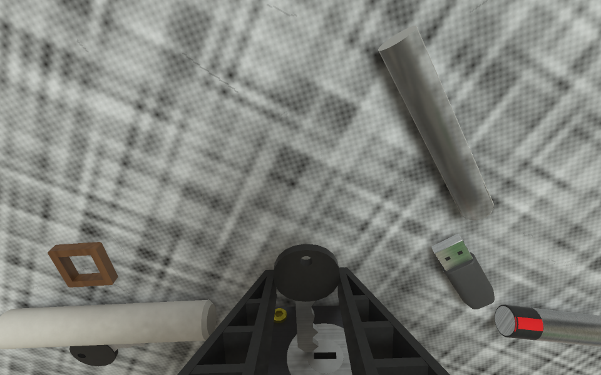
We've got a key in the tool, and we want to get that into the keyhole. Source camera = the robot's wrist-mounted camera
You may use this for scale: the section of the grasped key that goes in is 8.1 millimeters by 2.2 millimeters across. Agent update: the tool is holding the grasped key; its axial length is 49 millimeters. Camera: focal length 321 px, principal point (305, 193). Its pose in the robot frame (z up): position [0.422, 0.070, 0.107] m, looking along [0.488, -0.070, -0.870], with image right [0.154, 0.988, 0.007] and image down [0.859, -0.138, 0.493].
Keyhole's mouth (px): (325, 355)
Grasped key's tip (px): (308, 349)
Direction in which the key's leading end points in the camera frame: [0.02, 0.89, 0.45]
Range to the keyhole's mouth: 13.8 cm
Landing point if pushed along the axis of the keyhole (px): (308, 351)
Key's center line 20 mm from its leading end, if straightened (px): (307, 314)
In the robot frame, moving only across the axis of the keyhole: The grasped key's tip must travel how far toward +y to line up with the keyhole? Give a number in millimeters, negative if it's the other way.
6
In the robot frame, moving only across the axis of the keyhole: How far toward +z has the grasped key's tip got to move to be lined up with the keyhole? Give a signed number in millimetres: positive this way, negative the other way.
2
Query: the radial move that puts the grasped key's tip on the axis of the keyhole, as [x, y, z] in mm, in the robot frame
[0.8, 6.3, 1.8]
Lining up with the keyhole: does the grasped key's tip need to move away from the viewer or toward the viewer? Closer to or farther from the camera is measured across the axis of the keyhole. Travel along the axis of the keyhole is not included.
Toward
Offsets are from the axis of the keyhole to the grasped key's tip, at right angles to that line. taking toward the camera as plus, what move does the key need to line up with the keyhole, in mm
+2 mm
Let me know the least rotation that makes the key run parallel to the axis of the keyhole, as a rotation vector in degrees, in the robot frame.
[0, 3, 0]
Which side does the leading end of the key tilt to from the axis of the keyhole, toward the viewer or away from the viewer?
Toward
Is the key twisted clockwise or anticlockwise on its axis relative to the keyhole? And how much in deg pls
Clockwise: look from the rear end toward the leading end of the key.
1° anticlockwise
